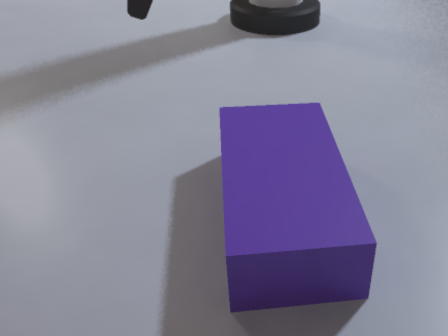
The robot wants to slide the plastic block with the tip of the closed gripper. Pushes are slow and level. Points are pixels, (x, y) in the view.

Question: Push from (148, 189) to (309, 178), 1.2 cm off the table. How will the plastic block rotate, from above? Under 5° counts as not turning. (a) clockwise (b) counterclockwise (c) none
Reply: a
